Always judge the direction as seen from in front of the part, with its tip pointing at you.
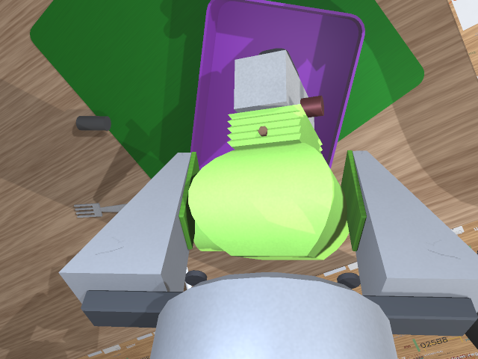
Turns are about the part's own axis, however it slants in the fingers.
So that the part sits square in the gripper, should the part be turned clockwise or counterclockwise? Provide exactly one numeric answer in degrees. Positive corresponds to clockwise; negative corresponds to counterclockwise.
-17
